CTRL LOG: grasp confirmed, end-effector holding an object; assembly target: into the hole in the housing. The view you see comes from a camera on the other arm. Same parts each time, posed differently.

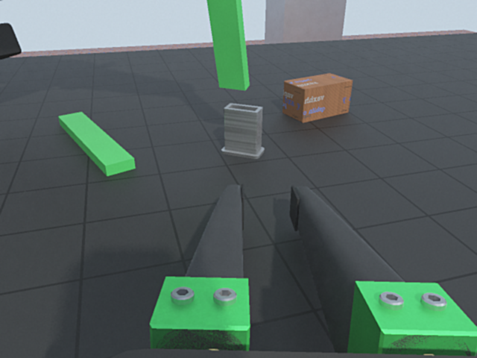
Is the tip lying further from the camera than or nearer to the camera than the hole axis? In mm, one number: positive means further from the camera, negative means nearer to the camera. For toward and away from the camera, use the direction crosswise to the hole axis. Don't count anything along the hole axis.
4.6
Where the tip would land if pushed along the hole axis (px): (234, 105)
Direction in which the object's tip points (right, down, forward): [0.10, 0.75, 0.65]

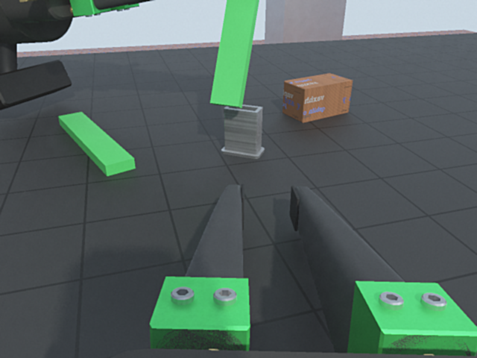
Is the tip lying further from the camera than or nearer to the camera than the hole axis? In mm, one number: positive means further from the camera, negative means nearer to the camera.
-13.1
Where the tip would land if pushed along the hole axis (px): (226, 115)
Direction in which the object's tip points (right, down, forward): [-0.16, 0.99, 0.05]
